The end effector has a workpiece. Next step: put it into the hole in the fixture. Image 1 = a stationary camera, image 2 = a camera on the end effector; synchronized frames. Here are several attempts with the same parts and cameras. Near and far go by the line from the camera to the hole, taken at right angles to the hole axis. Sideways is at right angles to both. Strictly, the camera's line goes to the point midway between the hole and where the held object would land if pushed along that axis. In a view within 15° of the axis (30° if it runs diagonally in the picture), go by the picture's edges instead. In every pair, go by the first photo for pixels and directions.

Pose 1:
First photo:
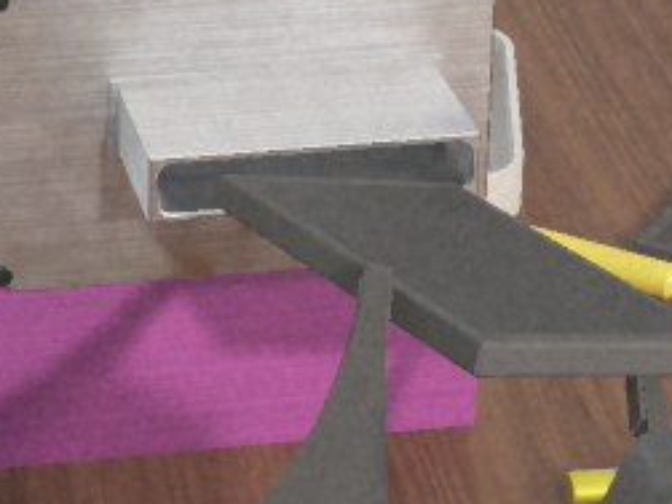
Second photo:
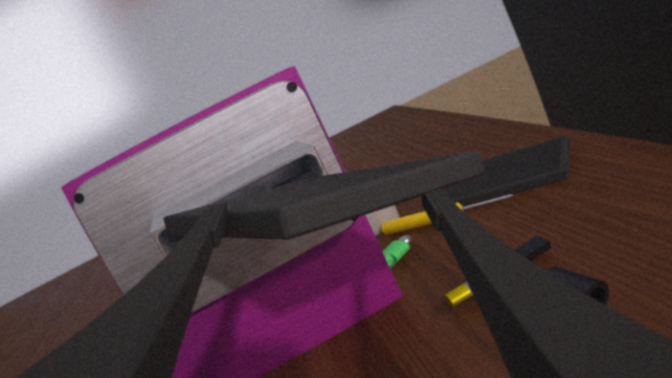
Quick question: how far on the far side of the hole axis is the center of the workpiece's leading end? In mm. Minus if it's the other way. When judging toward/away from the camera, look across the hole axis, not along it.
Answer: -1.5
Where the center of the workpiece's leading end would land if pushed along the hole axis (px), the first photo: (321, 168)

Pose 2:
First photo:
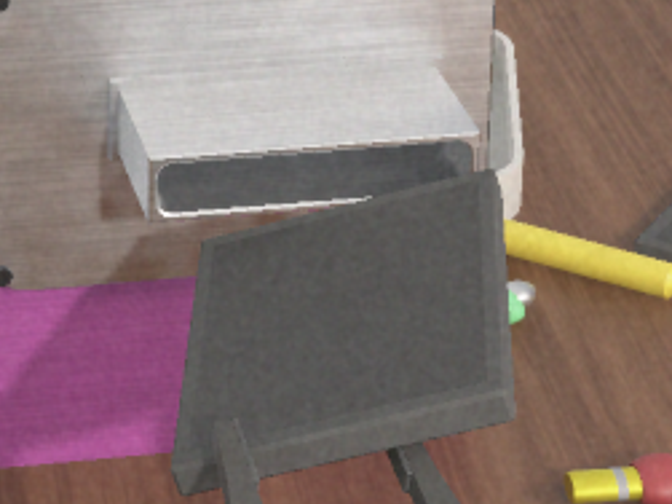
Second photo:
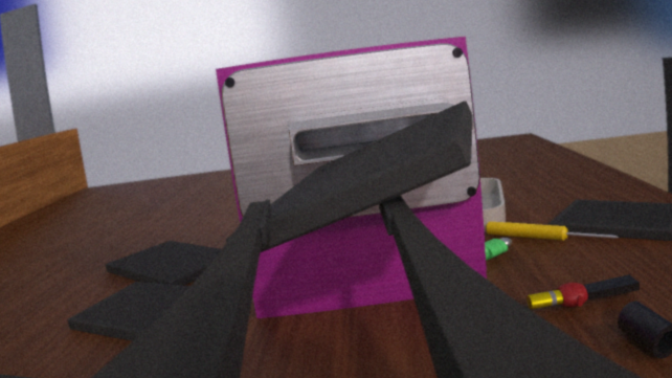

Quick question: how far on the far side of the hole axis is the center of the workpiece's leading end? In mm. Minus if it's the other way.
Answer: +3.0
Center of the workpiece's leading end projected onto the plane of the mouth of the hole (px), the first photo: (331, 182)

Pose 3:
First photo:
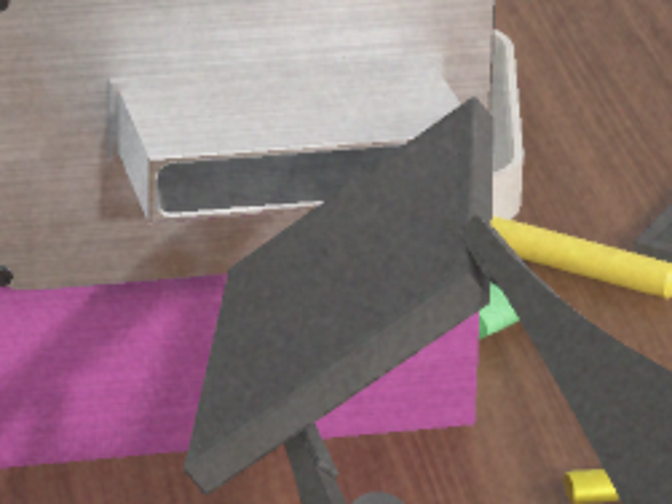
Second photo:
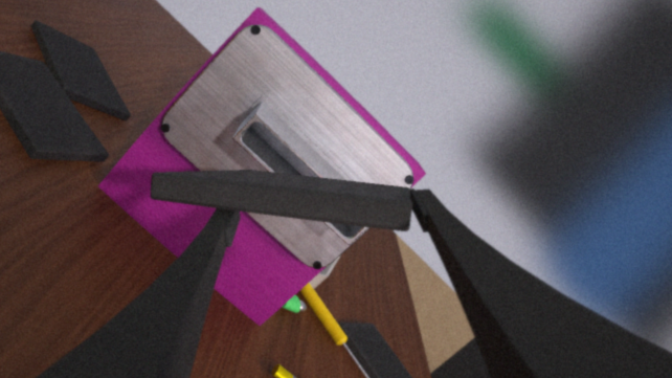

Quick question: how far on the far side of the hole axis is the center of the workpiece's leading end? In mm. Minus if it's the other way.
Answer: -10.8

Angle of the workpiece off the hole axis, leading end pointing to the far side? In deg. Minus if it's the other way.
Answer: +12.3
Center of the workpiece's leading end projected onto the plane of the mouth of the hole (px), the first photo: (320, 127)

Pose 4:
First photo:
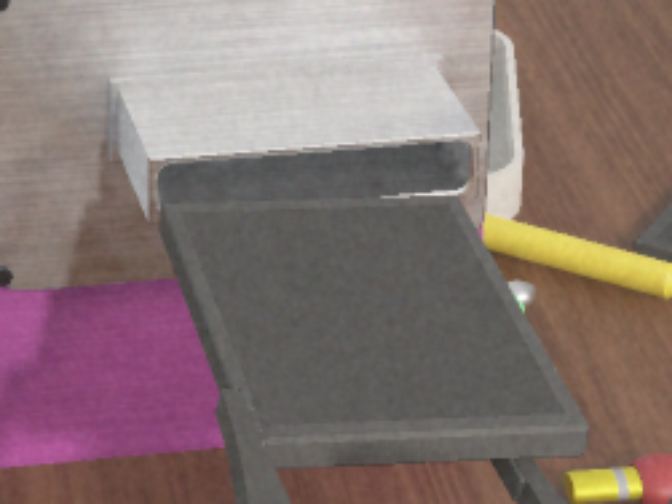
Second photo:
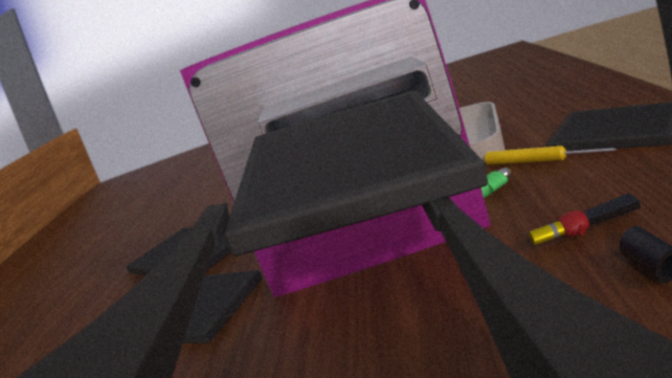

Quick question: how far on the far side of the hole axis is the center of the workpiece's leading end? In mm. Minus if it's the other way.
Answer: -2.8

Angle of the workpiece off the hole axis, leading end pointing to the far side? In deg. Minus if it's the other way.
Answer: -2.0
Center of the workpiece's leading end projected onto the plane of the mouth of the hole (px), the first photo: (291, 179)

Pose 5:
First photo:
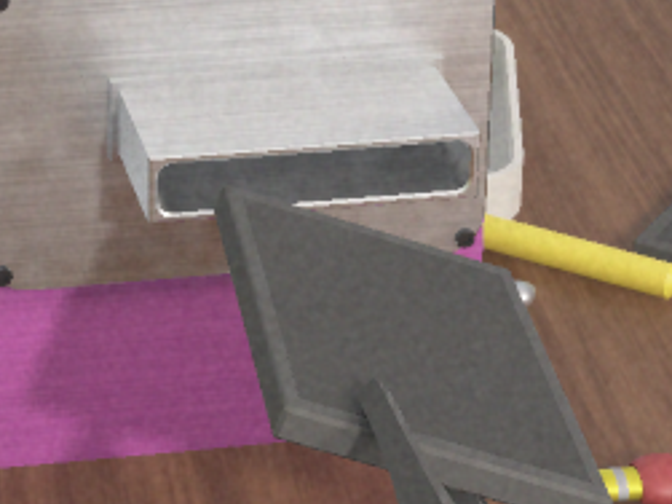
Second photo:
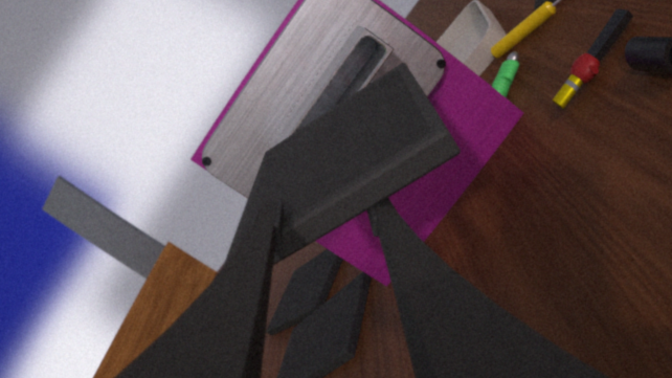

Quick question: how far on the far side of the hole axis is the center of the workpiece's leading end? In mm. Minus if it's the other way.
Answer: +1.4
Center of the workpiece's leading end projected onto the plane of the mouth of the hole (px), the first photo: (327, 177)
